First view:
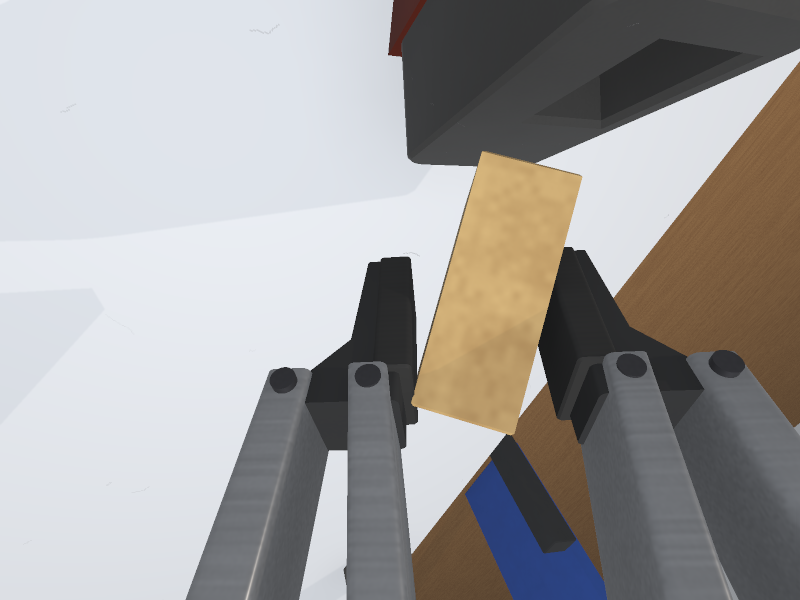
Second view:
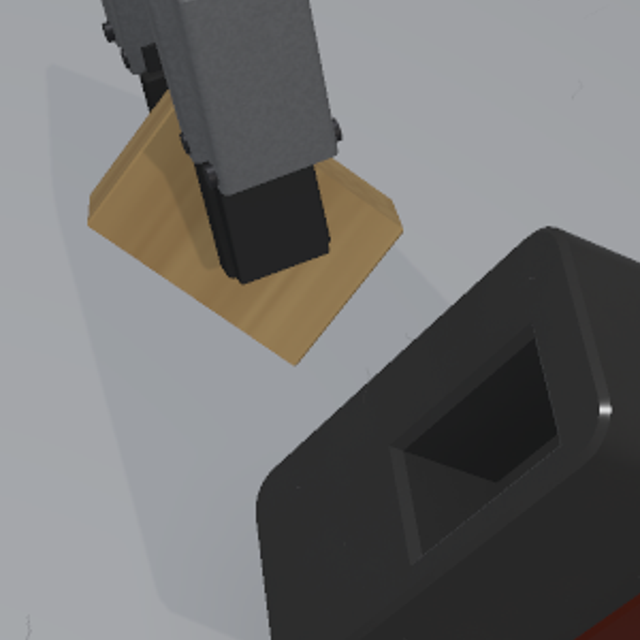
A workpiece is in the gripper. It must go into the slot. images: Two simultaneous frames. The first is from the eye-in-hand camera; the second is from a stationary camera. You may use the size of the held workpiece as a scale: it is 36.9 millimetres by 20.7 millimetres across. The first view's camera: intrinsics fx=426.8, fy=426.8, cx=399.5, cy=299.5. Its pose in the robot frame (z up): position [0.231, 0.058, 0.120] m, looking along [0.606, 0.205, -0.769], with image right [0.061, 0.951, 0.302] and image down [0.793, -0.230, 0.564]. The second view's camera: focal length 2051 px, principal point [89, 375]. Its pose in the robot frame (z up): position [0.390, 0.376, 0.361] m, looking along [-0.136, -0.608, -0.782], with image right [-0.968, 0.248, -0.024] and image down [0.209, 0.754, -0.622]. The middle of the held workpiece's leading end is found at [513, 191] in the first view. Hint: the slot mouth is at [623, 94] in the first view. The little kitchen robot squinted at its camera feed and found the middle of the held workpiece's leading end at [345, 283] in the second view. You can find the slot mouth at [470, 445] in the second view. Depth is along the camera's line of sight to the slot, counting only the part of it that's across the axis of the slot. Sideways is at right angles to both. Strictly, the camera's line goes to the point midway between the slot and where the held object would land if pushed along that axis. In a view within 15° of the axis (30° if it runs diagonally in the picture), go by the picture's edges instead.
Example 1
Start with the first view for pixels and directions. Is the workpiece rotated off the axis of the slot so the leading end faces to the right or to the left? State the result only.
Right
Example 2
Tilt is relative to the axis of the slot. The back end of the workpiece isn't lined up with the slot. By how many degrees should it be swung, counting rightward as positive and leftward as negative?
+15°
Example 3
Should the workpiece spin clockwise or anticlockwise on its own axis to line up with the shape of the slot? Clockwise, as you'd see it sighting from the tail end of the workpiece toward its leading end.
Clockwise
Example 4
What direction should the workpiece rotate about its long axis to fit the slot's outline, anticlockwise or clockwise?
Clockwise
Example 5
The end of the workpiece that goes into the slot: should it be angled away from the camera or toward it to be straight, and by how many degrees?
Toward the camera, 14°
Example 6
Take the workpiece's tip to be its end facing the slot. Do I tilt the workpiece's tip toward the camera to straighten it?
Yes.
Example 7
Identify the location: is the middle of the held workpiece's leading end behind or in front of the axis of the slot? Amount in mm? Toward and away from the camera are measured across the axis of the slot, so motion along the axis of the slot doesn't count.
22 mm in front
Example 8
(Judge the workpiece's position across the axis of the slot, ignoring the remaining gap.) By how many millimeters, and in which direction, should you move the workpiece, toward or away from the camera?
22 mm away from the camera
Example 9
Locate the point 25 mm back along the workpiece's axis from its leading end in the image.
[486, 289]
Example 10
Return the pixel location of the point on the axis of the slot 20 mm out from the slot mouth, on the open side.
[625, 171]
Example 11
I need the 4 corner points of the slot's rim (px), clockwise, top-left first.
[529, 121], [658, 45], [747, 59], [601, 126]
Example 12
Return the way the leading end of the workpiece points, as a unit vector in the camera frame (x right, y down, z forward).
[0.28, -0.96, 0.06]
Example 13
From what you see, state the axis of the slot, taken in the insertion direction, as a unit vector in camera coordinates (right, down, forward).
[-0.05, -1.00, -0.05]
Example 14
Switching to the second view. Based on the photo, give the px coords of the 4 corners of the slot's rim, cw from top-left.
[395, 448], [527, 334], [553, 442], [414, 553]
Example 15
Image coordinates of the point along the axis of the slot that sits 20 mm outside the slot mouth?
[393, 418]
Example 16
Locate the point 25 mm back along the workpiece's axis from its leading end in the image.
[250, 217]
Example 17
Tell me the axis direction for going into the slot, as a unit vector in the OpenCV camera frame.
[0.86, 0.29, 0.43]
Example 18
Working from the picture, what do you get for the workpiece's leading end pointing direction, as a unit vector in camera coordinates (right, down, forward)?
[0.82, 0.54, 0.19]
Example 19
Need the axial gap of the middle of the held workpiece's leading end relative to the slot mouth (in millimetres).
26
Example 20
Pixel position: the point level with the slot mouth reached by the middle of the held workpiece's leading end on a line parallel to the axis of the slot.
[440, 320]
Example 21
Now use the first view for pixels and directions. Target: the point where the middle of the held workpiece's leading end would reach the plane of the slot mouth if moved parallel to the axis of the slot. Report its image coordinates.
[509, 84]
